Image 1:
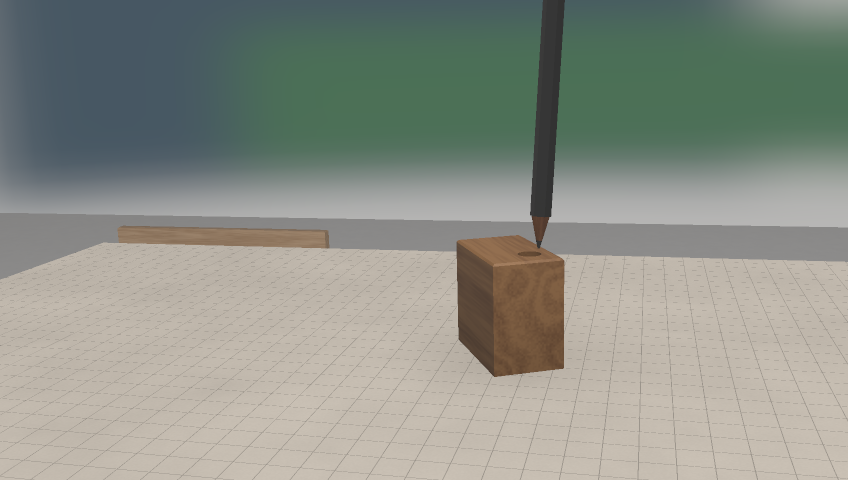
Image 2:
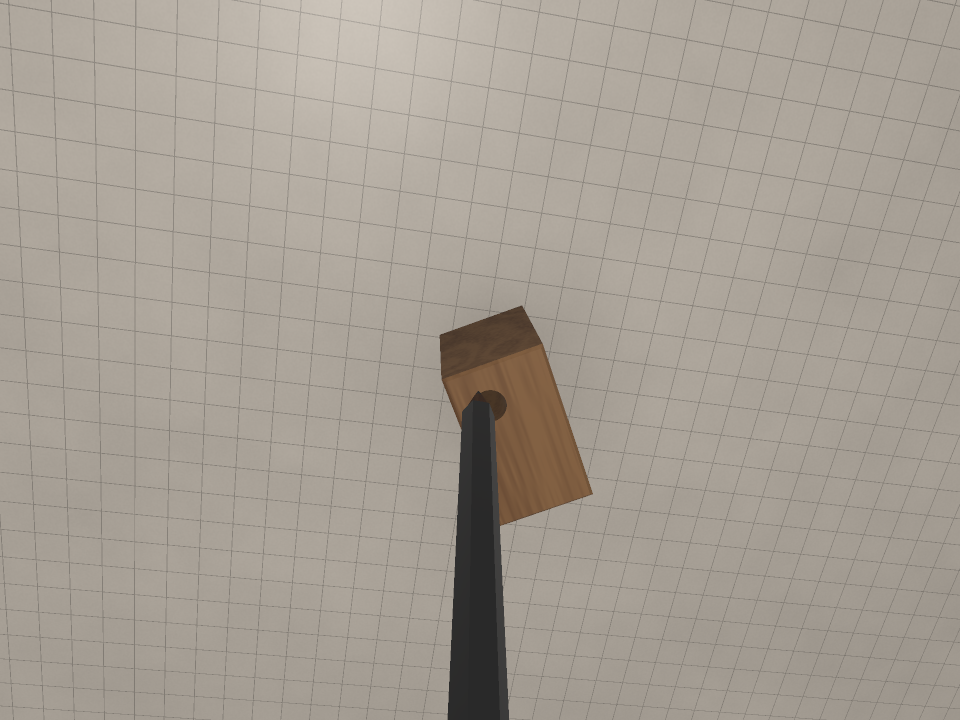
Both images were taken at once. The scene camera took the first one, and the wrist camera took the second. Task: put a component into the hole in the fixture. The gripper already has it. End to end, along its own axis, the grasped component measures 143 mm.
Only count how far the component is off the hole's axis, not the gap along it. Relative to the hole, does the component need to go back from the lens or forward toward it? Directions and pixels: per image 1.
Back from the lens, 5.3 mm.

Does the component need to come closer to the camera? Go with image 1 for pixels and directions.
No.

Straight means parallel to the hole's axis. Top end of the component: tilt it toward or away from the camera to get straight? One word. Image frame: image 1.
toward

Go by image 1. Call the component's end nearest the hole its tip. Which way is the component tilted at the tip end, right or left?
Left

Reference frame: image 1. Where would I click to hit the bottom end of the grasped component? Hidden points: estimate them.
(538, 248)

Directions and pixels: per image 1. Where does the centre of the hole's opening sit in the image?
(529, 253)

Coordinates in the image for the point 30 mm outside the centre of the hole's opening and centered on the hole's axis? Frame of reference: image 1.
(529, 180)

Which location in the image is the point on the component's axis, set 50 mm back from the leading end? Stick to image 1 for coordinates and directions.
(546, 120)

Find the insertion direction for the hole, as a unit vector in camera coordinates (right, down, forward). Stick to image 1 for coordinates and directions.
[0.03, 0.98, 0.21]

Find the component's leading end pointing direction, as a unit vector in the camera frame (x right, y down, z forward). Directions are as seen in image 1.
[-0.04, 0.99, 0.14]

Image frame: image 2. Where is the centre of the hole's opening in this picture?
(489, 406)

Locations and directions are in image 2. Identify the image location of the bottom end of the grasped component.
(478, 392)

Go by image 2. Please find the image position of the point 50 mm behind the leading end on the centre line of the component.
(478, 496)

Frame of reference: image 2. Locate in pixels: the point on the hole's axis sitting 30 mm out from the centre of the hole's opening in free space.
(500, 453)

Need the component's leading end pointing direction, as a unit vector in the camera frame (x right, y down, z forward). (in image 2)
[0.00, -0.39, 0.92]

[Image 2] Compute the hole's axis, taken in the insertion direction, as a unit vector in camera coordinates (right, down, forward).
[-0.06, -0.32, 0.95]

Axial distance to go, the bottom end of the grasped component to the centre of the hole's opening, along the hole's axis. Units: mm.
3.5 mm

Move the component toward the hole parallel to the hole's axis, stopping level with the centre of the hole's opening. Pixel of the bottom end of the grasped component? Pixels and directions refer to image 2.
(477, 388)

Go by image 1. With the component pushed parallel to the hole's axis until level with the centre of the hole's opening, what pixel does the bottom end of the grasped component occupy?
(538, 256)
